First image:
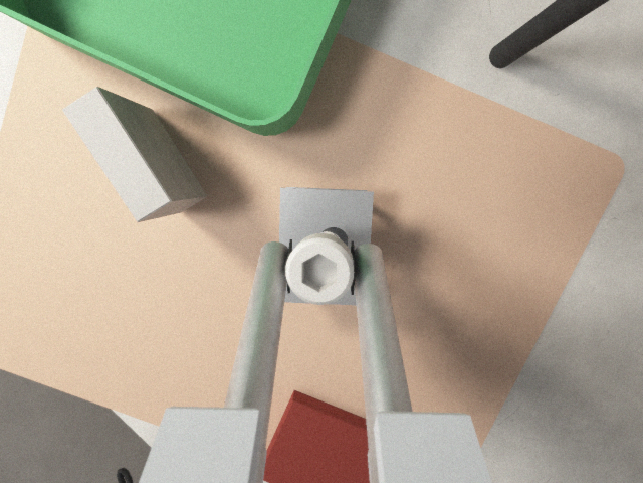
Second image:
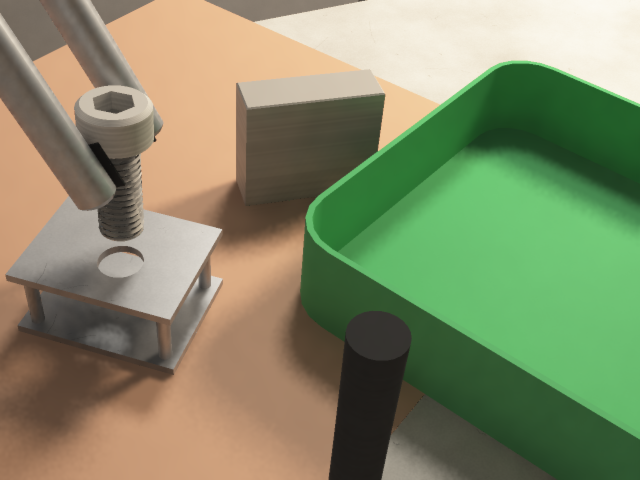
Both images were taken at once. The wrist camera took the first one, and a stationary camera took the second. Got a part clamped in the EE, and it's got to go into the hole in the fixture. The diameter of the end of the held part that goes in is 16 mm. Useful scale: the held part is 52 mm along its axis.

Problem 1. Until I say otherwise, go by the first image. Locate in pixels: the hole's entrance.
(333, 242)
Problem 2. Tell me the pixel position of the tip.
(327, 246)
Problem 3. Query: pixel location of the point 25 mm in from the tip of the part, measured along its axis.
(324, 257)
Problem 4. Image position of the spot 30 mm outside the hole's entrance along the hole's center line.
(335, 254)
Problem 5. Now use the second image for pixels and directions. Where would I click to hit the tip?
(121, 228)
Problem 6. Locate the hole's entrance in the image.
(120, 261)
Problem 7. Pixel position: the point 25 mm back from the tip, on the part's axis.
(118, 170)
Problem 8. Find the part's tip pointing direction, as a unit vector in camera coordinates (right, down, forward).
[-0.09, 0.78, 0.62]
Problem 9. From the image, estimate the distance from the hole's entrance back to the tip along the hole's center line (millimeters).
13.2
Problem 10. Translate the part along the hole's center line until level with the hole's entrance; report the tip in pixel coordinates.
(124, 255)
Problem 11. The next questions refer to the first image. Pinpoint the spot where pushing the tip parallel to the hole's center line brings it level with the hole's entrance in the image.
(327, 242)
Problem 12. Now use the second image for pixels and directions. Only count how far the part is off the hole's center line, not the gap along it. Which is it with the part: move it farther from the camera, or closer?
Move it closer to the camera, 2.9 mm.
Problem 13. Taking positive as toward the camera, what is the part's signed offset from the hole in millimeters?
-2.9 mm
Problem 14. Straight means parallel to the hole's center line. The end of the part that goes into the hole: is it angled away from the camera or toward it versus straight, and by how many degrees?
Toward the camera, 3°
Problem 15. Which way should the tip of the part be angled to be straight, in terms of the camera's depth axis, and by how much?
Away from the camera, 3°
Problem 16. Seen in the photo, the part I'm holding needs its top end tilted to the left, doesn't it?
Yes
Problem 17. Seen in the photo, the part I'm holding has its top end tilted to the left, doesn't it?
No
